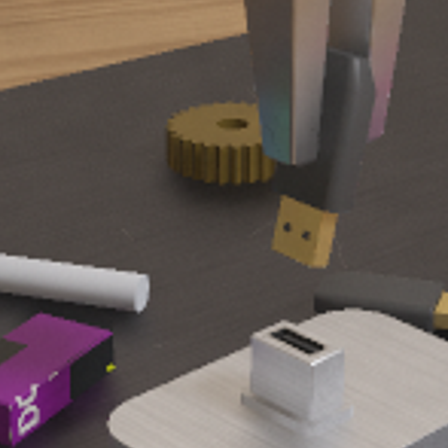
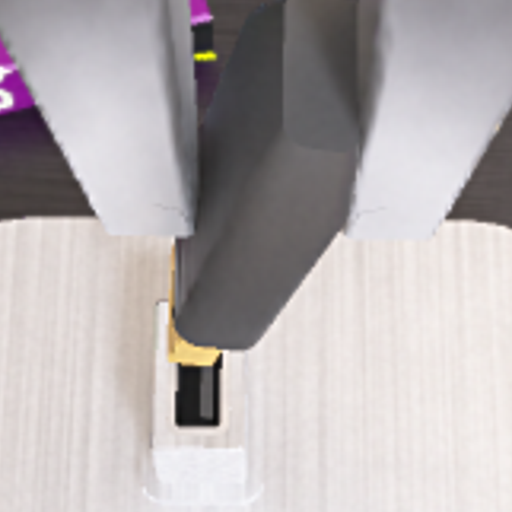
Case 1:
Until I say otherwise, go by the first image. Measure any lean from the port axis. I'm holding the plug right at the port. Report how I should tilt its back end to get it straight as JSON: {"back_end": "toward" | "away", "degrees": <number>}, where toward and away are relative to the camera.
{"back_end": "toward", "degrees": 10}

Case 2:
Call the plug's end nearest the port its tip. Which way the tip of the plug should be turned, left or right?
It should be turned to the right.

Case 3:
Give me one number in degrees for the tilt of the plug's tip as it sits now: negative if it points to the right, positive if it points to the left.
+11°
